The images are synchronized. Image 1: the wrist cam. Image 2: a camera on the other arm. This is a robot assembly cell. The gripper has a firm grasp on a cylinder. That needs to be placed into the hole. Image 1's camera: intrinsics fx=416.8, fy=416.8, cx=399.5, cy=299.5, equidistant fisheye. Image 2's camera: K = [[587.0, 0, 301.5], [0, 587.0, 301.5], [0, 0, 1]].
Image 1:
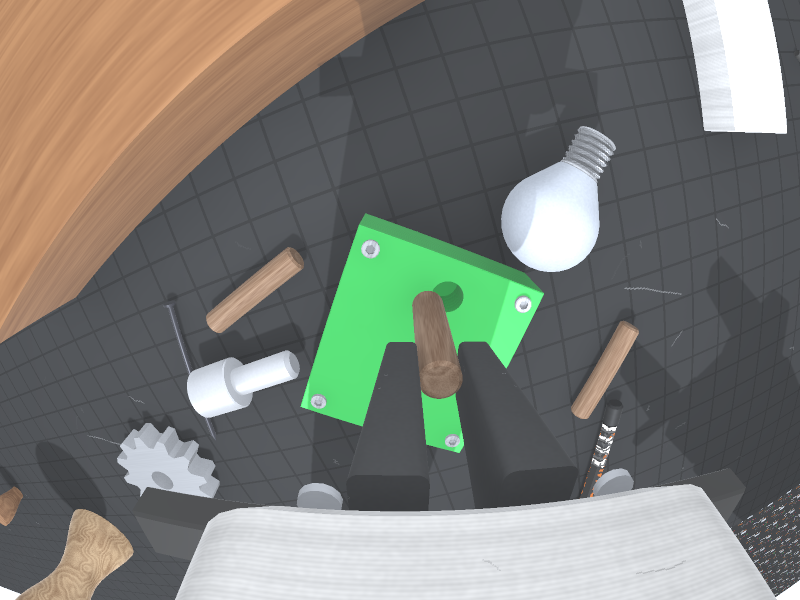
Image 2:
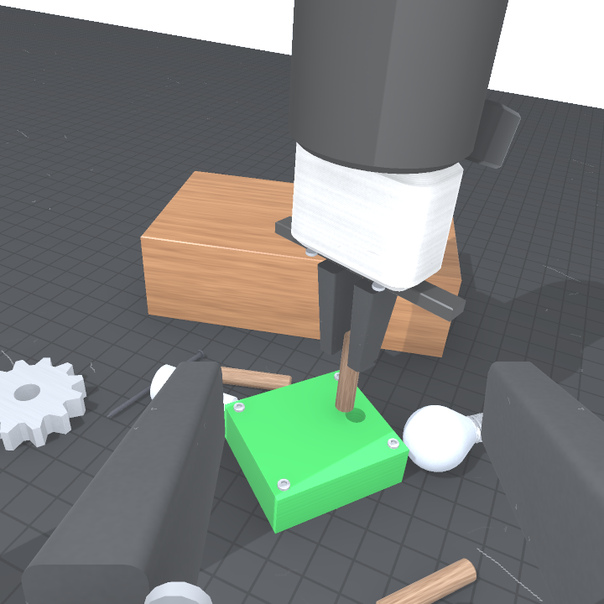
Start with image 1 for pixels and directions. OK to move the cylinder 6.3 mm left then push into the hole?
Not yet. That move goes the wrong way. Move the cylinder 6.3 mm right. Then slide it straight in.
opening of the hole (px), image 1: x=447, y=297
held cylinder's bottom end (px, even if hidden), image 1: x=427, y=304
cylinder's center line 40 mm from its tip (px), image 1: x=438, y=371
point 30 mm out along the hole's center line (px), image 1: x=460, y=339
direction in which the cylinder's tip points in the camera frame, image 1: [0.00, -0.35, 0.94]
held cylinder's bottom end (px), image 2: x=344, y=406
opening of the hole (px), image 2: x=355, y=415
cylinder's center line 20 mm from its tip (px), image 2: x=348, y=376
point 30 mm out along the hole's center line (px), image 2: x=363, y=368
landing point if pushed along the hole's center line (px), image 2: x=343, y=410
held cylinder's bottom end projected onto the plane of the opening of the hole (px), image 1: x=427, y=301
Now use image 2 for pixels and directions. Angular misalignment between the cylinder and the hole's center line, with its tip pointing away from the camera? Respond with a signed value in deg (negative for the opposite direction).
0
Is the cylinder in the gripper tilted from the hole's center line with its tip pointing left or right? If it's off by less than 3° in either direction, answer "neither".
neither
